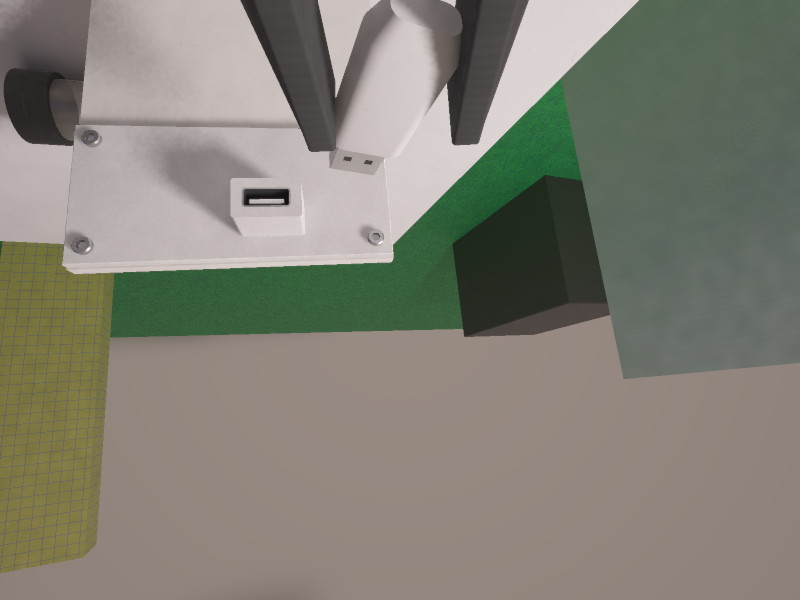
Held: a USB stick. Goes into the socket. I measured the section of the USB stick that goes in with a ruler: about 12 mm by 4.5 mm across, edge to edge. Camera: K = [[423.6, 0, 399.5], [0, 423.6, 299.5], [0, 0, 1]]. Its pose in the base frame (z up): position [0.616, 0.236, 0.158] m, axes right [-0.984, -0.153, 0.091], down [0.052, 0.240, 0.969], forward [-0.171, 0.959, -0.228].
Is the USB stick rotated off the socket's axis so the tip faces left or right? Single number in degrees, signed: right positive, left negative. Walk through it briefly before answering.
Tip at (352, 164)
30 mm back along its center line: (391, 83)
If it were straight, that would be at (359, 78)
The difference has a component of 32.6 px right
At about 5.11 px/mm, that's 32.6 / 5.11 = 6.4 mm
Its back end leans asin(6.4 / 30) = 12° that way, so its tip points left
=> -12

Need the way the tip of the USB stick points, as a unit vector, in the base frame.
[0.21, 0.98, -0.01]

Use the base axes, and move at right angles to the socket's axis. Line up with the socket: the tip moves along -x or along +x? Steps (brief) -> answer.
Move right ≈ -23.8 mm, along [-1.00, 0.00, -0.06]
Move to the far side ≈ 1.4 mm, along [0.06, 0.00, -1.00]
x: -23.8 × -1.0 + 1.4 × 0.06 = 23.9 mm
=> +x

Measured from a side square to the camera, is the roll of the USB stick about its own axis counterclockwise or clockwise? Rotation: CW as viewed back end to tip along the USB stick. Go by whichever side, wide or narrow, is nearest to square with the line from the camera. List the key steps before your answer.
Across its tip, its midline runs from (329, 160) to (374, 168)
Square to the camera, that would run from (330, 152) to (372, 176)
So it's rolled about 24° counterclockwise
=> counterclockwise

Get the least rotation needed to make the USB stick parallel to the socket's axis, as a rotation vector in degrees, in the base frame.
[1, 0, 12]

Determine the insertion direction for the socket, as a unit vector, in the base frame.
[0.00, 1.00, 0.00]

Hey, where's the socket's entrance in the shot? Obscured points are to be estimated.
(266, 197)

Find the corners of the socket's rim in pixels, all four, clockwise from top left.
(243, 189), (288, 188), (289, 205), (243, 205)

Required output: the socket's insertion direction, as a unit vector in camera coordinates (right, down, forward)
[-0.15, 0.24, 0.96]

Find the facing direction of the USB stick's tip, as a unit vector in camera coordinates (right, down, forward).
[-0.36, 0.24, 0.90]

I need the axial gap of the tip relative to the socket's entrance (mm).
17.3 mm

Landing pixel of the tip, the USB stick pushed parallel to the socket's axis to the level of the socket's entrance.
(349, 196)
